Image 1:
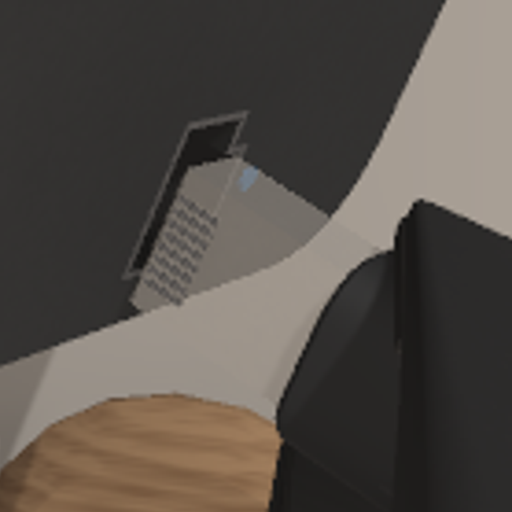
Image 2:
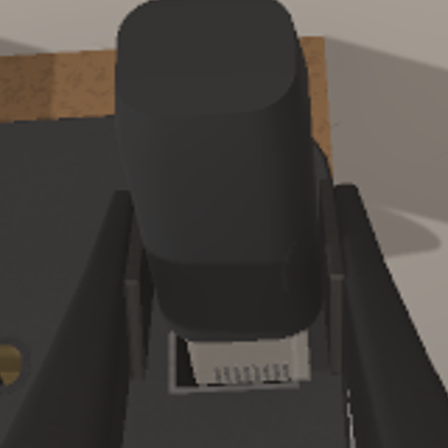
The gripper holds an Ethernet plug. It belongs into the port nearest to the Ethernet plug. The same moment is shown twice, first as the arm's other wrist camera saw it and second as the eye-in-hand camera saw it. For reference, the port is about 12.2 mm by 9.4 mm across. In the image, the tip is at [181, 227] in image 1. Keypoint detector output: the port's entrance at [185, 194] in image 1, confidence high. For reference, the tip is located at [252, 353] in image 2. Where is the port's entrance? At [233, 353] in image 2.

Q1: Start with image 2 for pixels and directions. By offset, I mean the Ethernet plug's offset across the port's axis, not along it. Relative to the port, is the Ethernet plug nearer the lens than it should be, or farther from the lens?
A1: Nearer

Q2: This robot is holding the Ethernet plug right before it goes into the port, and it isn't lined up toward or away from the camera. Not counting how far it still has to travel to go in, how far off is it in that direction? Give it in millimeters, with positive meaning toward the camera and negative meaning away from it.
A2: +1 mm

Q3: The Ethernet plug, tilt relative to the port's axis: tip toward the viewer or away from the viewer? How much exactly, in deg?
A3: 0 degrees

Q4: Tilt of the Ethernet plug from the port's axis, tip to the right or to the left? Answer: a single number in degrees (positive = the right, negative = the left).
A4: 0

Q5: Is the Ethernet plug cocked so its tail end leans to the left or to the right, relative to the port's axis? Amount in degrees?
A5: 0 degrees
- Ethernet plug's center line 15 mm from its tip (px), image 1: [342, 336]
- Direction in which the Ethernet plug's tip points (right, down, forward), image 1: [-0.80, -0.51, 0.32]
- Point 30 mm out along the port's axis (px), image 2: [205, 198]
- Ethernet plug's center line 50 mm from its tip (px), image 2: [205, 55]
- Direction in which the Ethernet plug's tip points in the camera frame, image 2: [0.08, 0.60, 0.80]
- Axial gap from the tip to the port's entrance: 1 mm
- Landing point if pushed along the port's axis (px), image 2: [253, 358]
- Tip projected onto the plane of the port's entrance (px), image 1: [170, 219]

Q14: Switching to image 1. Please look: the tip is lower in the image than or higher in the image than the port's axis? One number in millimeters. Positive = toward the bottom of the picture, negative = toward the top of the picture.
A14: 2

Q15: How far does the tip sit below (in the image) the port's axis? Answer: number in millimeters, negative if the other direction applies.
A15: 2
